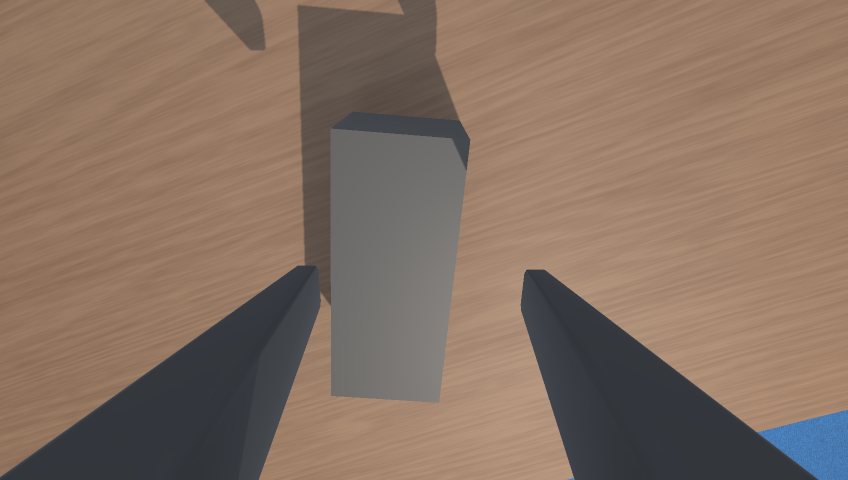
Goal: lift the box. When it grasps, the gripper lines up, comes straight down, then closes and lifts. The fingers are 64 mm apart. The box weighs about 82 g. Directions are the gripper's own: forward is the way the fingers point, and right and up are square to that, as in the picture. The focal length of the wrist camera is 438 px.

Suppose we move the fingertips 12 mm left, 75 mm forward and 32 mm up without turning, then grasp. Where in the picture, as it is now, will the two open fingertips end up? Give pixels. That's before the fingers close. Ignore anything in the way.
(325, 140) and (469, 142)

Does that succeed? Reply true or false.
true
